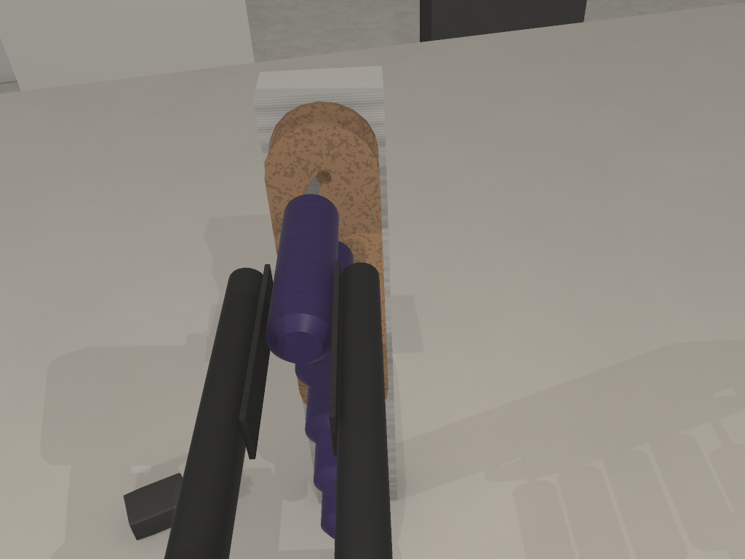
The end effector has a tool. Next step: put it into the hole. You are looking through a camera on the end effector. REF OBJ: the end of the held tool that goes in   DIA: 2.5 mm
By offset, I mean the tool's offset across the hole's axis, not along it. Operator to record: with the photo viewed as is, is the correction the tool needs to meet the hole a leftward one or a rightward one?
Rightward
